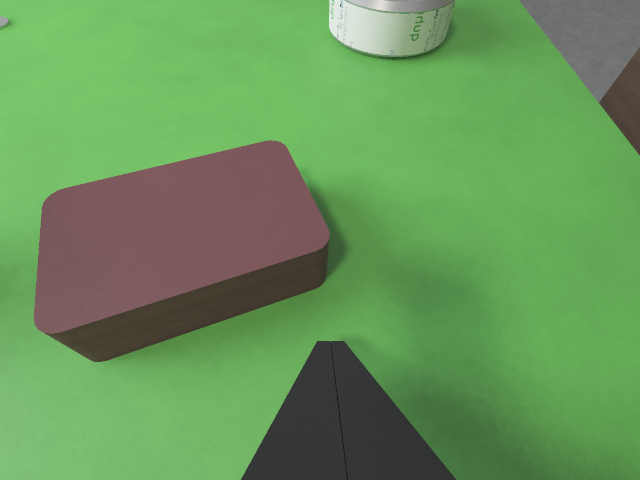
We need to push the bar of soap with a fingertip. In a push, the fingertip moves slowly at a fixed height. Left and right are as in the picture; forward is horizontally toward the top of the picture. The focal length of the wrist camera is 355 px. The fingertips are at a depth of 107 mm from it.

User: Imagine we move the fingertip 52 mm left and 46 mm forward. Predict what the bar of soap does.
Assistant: It slides along with almost no turn.

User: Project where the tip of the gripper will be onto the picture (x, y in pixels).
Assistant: (189, 239)

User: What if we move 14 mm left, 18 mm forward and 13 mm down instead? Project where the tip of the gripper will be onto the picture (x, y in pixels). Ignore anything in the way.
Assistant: (289, 322)
